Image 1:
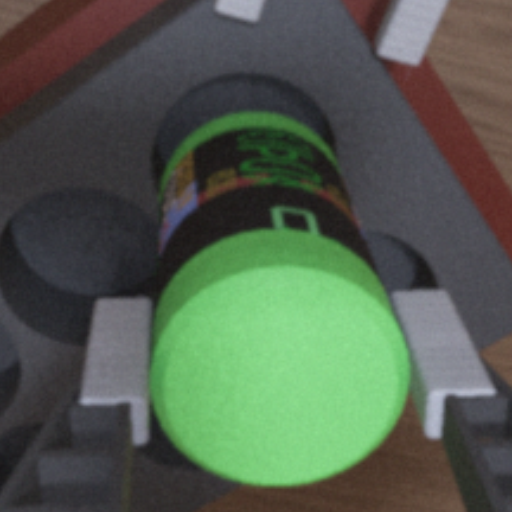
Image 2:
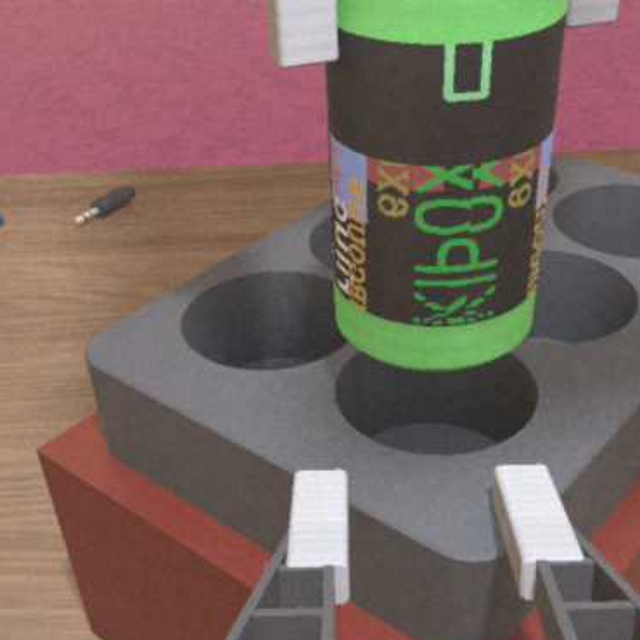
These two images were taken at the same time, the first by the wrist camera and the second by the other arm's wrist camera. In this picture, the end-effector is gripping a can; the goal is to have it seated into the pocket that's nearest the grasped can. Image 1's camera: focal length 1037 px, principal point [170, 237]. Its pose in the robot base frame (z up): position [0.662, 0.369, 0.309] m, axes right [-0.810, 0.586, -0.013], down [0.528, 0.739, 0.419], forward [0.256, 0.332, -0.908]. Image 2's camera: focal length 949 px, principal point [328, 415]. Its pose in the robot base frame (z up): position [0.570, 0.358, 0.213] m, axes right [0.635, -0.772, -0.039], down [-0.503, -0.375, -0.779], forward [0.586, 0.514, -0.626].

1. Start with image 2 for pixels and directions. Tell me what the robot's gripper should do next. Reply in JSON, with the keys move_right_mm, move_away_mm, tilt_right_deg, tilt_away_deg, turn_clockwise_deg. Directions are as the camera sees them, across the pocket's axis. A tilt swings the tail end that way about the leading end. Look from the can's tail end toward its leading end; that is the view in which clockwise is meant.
{"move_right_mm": 1.0, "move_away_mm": -0.8, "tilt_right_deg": 0, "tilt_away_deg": 0, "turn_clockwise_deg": 0}
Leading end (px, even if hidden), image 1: [251, 195]
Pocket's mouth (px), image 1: [244, 163]
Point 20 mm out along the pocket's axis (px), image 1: [249, 198]
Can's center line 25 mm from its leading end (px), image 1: [258, 247]
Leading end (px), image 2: [432, 320]
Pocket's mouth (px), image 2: [435, 388]
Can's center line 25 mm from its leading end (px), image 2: [437, 200]
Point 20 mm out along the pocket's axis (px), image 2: [438, 304]
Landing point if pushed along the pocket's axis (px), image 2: [430, 385]
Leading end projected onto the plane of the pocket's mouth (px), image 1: [247, 168]
